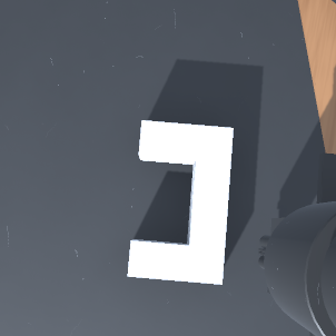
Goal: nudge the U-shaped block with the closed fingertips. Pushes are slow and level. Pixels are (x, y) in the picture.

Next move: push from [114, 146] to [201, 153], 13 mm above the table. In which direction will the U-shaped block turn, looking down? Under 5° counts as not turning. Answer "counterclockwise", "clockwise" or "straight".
clockwise
